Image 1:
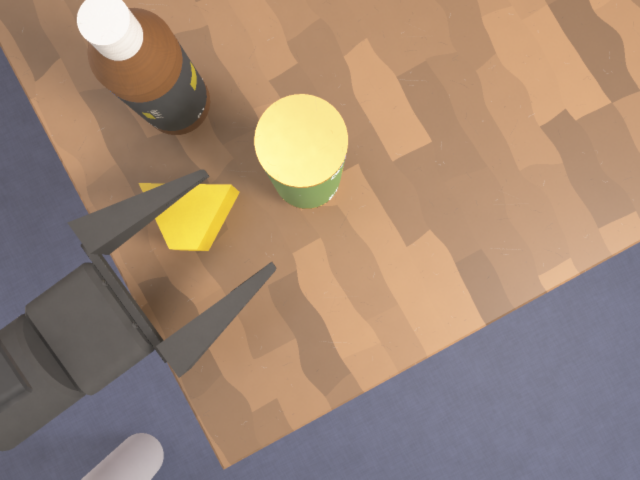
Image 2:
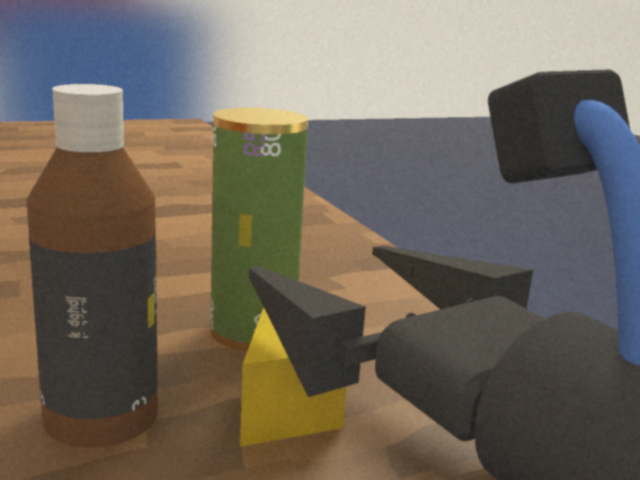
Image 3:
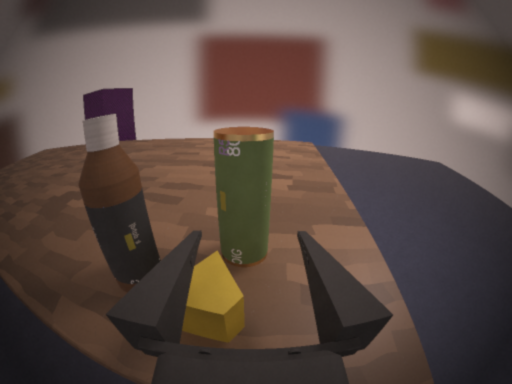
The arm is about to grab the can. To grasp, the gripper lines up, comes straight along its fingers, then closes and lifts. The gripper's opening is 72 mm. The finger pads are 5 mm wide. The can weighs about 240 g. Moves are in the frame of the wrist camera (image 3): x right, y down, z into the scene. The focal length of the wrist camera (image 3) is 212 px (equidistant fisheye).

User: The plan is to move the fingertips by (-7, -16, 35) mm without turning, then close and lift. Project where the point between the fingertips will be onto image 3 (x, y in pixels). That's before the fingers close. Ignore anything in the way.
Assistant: (243, 208)

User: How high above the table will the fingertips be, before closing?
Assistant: 67 mm

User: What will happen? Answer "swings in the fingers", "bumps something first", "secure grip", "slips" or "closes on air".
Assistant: slips

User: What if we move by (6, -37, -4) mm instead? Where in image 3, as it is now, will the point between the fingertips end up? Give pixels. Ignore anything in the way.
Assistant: (258, 183)

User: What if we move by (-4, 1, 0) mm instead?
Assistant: (244, 234)

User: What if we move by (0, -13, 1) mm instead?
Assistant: (249, 216)
